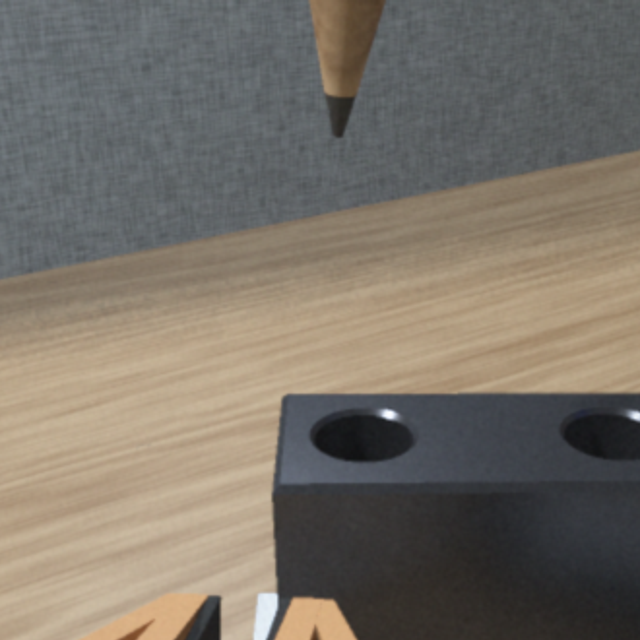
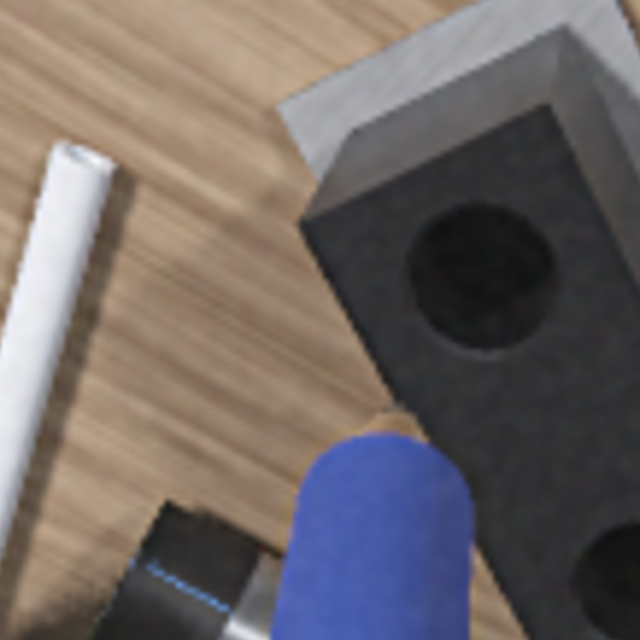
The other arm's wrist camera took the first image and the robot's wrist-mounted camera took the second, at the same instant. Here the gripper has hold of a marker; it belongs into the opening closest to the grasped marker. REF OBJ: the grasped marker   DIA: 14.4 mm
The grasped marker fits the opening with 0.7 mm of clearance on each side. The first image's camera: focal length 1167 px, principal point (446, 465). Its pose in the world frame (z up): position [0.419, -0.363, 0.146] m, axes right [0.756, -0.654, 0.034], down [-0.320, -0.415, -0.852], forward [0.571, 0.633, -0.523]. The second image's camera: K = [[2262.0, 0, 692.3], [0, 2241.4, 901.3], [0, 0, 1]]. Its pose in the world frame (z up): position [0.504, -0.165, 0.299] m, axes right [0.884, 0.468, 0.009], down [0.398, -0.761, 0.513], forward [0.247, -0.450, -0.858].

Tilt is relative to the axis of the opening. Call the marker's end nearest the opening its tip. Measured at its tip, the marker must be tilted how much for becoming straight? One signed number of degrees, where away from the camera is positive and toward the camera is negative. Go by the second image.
+2°

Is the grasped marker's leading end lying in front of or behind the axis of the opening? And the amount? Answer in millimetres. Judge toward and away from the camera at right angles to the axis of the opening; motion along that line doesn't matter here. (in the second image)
0 mm

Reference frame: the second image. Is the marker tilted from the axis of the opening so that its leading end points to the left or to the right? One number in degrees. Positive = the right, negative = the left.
-4

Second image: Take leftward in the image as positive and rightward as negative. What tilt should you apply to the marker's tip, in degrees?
-4°
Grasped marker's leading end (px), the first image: (337, 136)
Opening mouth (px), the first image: (364, 434)
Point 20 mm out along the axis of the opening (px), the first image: (363, 319)
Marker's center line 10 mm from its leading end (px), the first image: (342, 59)
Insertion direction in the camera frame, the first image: [-0.03, 0.85, 0.52]
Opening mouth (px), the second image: (483, 282)
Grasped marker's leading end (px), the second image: (398, 408)
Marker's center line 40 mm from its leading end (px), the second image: (374, 609)
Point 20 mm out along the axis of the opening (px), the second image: (469, 336)
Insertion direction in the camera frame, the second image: [-0.01, -0.51, 0.86]
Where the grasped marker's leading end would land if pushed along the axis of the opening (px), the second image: (444, 264)
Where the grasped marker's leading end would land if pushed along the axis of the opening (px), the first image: (342, 443)

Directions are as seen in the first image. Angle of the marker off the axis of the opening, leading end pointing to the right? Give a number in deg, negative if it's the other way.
-5
